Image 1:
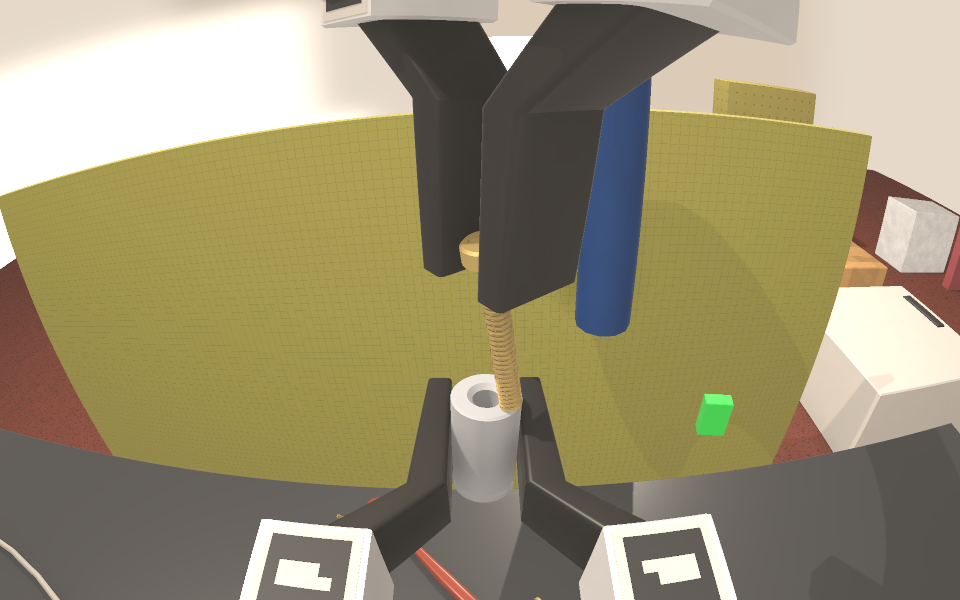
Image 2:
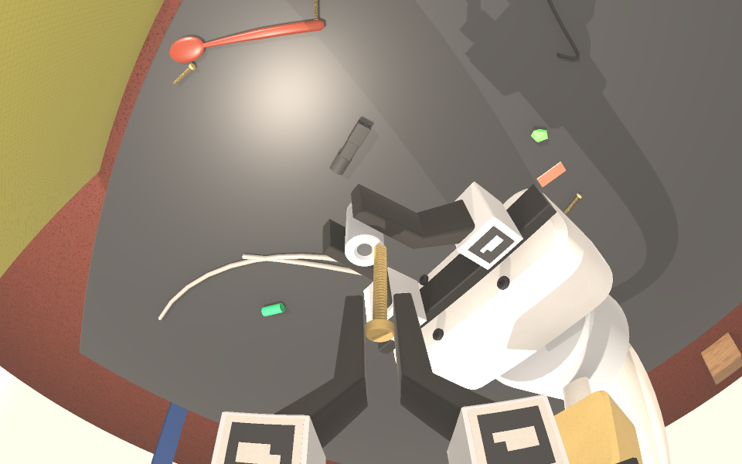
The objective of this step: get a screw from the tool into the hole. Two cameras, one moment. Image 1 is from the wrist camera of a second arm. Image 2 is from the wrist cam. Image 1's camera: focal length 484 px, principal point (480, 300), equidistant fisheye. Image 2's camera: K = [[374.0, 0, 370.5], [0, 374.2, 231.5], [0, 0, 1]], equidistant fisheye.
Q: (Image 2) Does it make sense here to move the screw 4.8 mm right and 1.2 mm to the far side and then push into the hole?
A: Not yet. That move goes the wrong way. Swing the screw's tail end 3° right and 9° to the near side, pivoting on its tip. Move the screw 4.8 mm left and 1.2 mm to the far side. Then slide it straight in.
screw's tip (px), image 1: (510, 404)
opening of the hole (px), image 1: (486, 394)
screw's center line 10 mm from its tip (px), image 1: (504, 359)
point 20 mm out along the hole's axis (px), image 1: (489, 293)
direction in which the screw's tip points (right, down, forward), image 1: [0.14, 0.83, 0.54]
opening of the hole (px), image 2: (364, 251)
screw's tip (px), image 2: (380, 248)
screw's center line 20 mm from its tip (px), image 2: (380, 302)
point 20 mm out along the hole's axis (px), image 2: (365, 297)
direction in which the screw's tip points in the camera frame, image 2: [0.02, -0.69, 0.72]
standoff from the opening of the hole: 0.4 mm
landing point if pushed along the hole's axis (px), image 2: (380, 247)
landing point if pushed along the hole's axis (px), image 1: (510, 406)
